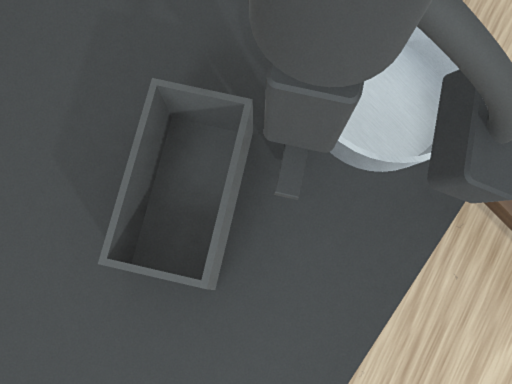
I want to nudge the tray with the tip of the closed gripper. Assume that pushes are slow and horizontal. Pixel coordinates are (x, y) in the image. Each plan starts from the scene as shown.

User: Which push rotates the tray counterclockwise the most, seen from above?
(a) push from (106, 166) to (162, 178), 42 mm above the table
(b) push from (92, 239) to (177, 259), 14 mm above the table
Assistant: (b)
